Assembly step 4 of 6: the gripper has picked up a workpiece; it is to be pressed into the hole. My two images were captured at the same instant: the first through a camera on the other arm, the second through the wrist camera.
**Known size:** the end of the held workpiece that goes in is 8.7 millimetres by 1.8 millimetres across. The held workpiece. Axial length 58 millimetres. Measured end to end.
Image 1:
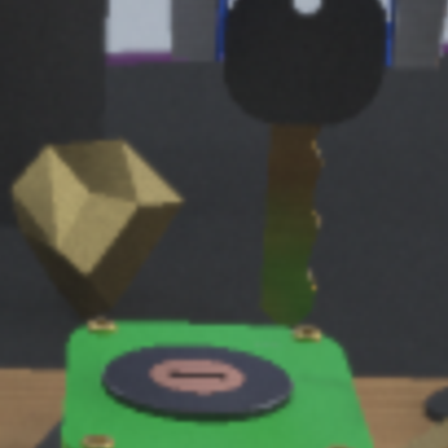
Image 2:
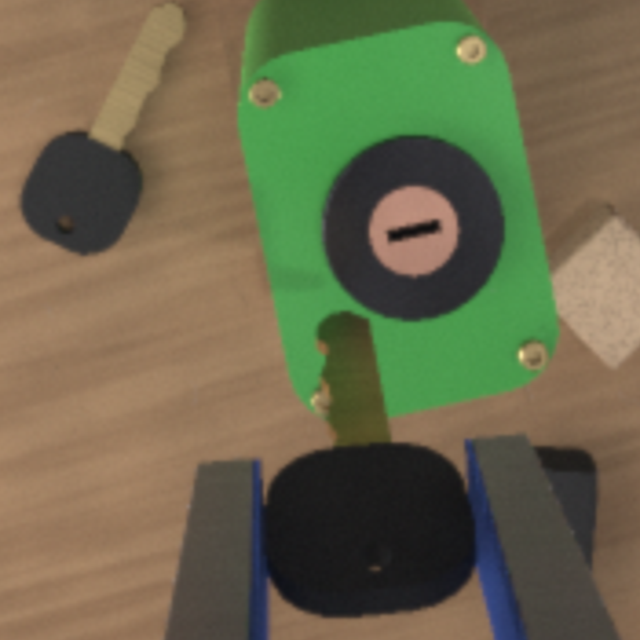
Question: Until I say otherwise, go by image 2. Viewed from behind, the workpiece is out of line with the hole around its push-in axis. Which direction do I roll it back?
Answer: Counterclockwise
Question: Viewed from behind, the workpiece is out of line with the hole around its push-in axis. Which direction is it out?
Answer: Clockwise
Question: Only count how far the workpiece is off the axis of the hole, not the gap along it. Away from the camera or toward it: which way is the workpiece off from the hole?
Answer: away
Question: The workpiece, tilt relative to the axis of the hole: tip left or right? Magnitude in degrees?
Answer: 1 deg left
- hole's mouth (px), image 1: (196, 375)
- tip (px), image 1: (286, 325)
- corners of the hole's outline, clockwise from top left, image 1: (168, 372), (225, 374), (225, 379), (168, 376)
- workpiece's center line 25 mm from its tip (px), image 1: (295, 178)
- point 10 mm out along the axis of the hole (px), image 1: (200, 318)
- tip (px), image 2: (340, 317)
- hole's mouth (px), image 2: (413, 230)
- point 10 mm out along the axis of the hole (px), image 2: (421, 258)
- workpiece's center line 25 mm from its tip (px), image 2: (353, 412)
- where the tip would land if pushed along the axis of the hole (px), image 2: (338, 297)
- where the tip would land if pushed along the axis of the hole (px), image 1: (283, 361)
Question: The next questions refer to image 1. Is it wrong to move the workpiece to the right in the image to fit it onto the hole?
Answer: Yes
